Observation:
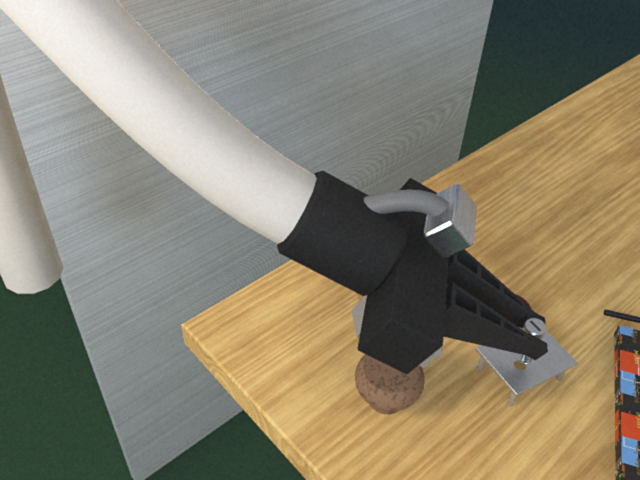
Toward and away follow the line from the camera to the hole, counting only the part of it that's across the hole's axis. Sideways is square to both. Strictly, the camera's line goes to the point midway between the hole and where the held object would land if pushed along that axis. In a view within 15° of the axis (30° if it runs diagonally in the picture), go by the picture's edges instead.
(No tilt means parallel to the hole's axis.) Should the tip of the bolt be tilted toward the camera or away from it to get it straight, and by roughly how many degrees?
Toward the camera, 4.3°

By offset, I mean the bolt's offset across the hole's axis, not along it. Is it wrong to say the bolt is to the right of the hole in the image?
No

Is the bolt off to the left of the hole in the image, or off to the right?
It's off to the right.

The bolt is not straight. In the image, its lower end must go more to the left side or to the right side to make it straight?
left

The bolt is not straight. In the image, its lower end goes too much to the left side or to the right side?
right
